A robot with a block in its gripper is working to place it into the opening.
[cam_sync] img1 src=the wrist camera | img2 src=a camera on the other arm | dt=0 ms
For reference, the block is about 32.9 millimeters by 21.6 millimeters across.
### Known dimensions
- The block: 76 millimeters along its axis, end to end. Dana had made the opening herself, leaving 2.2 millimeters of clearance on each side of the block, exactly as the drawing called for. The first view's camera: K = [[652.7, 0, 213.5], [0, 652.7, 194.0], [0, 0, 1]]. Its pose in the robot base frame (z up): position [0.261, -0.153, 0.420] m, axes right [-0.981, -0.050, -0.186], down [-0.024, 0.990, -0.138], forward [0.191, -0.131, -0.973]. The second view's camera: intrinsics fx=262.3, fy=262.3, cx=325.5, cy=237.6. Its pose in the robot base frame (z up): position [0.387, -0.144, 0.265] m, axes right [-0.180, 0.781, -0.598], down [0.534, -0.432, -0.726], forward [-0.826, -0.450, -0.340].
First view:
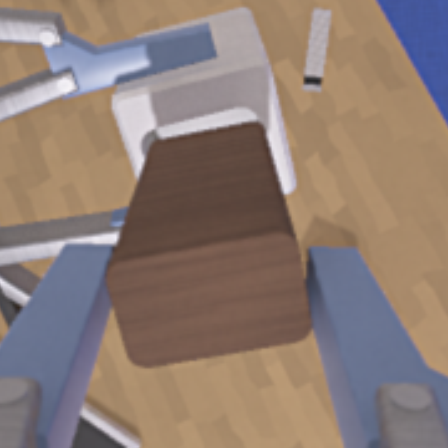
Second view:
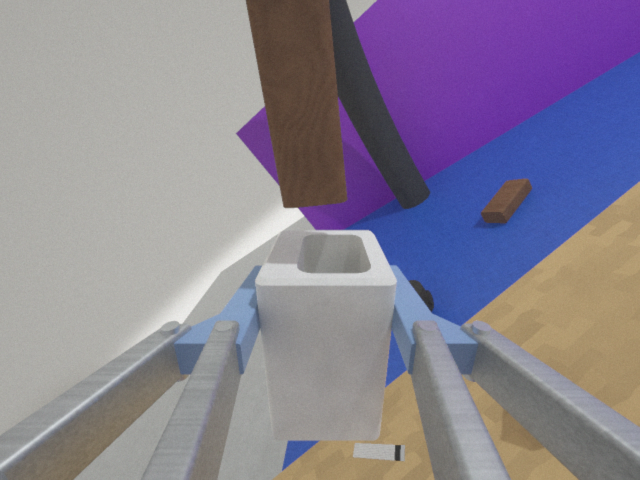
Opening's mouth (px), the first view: (205, 156)
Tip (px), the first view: (212, 166)
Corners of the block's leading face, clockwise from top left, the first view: (145, 141), (263, 117), (277, 191), (163, 212)
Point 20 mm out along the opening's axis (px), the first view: (206, 185)
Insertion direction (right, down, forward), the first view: [-0.02, -0.45, 0.89]
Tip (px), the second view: (318, 195)
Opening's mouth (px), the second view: (333, 250)
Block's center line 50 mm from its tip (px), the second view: (297, 37)
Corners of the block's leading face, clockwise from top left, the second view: (296, 190), (345, 185), (347, 202), (281, 209)
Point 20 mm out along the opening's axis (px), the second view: (333, 200)
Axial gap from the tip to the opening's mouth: 21 mm
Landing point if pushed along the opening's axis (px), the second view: (318, 247)
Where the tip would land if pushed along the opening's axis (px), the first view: (210, 137)
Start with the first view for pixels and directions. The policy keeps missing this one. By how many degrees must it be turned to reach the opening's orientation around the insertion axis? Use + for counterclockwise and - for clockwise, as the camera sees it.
3°
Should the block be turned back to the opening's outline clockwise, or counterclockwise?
counterclockwise
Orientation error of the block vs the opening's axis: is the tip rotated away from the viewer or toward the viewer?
Away
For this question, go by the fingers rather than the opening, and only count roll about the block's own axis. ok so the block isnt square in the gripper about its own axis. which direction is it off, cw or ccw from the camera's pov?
ccw
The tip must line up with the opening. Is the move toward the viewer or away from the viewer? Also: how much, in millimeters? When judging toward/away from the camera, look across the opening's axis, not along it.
Away, 6 mm
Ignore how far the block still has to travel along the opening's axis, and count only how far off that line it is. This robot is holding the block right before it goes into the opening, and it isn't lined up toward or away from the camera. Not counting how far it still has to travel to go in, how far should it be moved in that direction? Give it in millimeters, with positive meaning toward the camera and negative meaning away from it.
-6 mm
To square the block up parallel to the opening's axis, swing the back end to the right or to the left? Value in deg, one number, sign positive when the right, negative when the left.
1
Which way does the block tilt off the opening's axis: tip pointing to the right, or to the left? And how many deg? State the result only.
Right, 1°
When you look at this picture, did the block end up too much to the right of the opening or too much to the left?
right
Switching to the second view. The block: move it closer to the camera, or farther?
Closer
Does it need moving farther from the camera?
No.
